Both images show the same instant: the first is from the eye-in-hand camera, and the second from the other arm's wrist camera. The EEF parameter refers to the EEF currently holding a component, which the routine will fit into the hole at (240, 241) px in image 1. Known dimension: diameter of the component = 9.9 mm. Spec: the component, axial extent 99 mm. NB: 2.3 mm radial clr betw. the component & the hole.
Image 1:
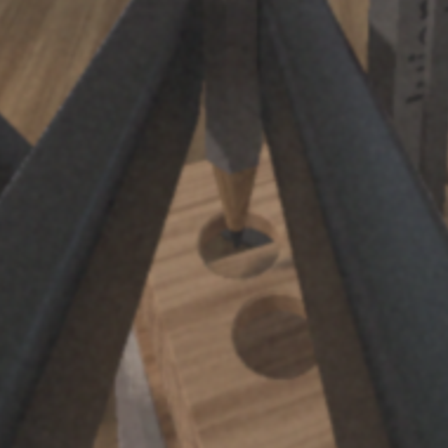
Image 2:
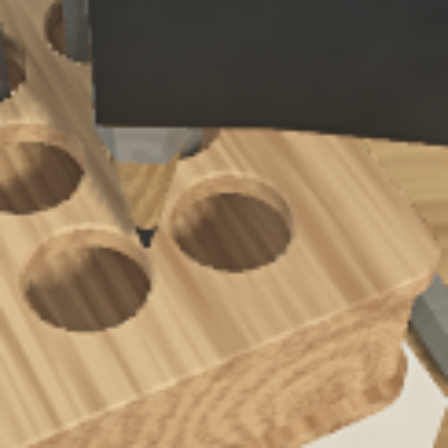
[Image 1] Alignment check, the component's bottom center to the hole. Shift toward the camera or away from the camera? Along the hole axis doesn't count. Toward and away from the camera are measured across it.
Away
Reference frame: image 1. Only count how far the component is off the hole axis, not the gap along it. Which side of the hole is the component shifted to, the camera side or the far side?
The camera side, 6.7 mm.
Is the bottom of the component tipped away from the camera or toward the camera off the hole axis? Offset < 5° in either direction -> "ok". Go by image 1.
ok
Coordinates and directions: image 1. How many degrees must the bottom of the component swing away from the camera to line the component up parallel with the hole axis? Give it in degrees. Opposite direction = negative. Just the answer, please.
0
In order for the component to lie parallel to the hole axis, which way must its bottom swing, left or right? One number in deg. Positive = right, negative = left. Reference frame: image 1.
-1
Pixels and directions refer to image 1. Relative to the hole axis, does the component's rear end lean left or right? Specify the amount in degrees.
1° left
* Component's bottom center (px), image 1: [236, 246]
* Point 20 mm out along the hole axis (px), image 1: [239, 147]
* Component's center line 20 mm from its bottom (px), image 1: [234, 147]
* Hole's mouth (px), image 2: [87, 276]
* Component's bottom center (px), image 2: [146, 244]
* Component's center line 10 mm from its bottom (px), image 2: [145, 187]
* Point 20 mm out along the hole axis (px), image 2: [78, 162]
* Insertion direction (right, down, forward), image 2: [-0.02, 0.62, 0.79]
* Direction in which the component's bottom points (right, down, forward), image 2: [-0.02, 0.61, 0.79]
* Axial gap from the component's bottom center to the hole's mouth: 5.8 mm
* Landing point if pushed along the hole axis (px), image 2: [146, 274]
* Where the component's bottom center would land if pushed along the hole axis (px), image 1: [237, 274]
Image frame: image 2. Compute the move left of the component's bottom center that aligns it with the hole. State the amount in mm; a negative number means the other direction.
6.7
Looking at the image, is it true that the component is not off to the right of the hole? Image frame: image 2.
No
